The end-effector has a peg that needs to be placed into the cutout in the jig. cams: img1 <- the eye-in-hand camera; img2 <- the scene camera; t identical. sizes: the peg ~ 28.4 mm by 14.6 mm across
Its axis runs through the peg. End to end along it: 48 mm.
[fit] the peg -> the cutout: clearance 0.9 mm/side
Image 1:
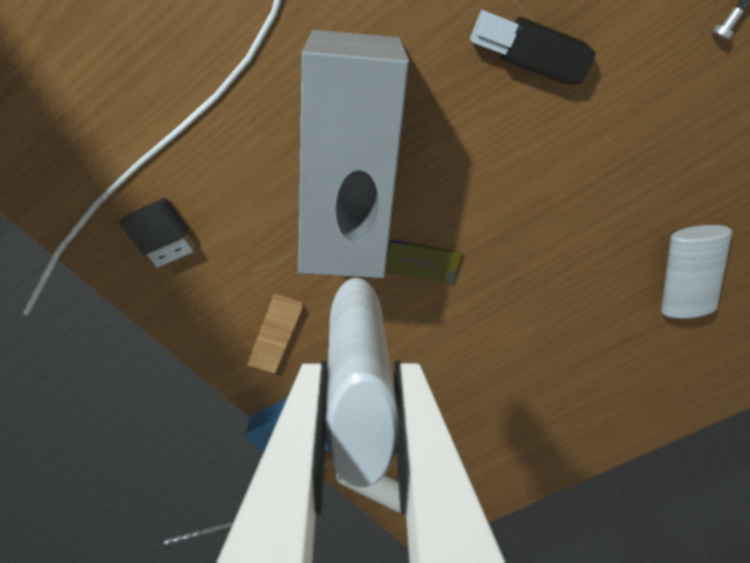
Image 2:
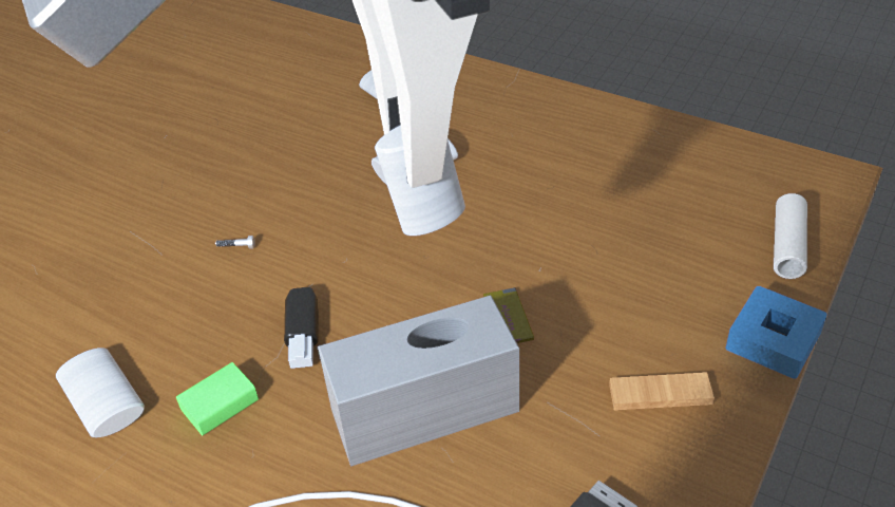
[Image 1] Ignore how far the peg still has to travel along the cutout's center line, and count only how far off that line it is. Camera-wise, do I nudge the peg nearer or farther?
nearer
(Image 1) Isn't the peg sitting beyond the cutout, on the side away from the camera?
Yes
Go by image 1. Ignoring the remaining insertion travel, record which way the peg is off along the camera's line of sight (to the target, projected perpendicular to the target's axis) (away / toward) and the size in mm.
Away, 2.6 mm
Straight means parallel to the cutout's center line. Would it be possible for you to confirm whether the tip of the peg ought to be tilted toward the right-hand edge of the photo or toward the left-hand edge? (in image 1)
It ought to be tilted toward the right-hand edge.
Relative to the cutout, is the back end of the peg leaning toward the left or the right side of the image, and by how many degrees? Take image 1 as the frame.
Toward the right side, 2 degrees
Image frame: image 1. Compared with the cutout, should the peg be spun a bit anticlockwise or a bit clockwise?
clockwise
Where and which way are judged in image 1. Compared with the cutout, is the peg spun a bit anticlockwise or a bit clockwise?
anticlockwise
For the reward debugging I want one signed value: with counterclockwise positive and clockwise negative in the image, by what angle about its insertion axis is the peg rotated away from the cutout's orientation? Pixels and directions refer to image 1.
4°
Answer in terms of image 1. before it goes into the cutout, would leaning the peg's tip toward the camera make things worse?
no
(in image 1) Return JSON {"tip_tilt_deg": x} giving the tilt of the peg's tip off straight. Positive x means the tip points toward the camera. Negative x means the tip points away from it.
{"tip_tilt_deg": -9}
